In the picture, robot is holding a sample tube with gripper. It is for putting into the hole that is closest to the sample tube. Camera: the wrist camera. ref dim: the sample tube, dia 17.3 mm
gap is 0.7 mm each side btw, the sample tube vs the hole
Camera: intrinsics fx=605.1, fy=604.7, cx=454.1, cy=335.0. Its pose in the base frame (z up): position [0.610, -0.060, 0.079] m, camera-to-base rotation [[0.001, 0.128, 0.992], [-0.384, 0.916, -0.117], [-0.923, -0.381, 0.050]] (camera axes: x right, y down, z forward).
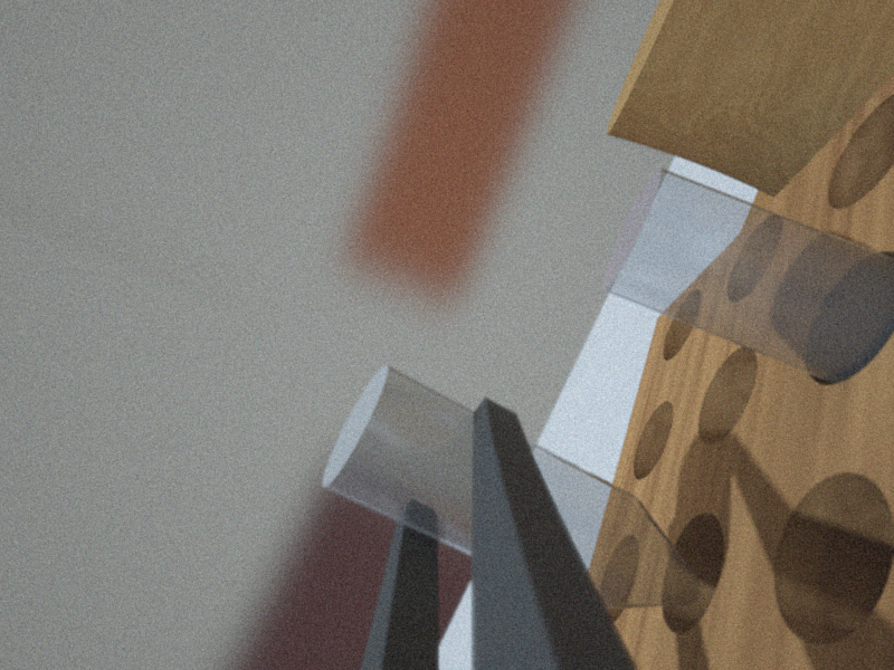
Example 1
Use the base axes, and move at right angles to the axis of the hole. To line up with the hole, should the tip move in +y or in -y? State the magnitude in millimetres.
-y, 2.3 mm
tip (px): (689, 589)
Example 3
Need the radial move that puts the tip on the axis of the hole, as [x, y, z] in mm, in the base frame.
[3.4, -2.3, 0.0]
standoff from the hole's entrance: 0.8 mm
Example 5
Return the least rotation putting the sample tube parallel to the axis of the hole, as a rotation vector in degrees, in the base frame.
[-5, 16, 0]
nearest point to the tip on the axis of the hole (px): (686, 568)
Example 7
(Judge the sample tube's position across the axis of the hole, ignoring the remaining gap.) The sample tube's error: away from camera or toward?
Toward the camera.
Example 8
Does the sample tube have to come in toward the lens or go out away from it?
out
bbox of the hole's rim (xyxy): [661, 512, 724, 633]
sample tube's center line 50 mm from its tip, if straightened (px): (380, 458)
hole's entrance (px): (690, 571)
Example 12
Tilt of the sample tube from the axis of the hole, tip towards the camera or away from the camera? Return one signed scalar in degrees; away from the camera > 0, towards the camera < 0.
16.6
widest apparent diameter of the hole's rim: 124 px
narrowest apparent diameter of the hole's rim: 54 px
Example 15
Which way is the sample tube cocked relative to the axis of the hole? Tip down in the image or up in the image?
down
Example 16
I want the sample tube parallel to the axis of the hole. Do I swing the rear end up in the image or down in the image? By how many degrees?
down, 3.0°
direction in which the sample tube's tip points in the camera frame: [0.85, 0.47, 0.22]
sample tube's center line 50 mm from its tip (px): (395, 443)
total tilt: 16.9°
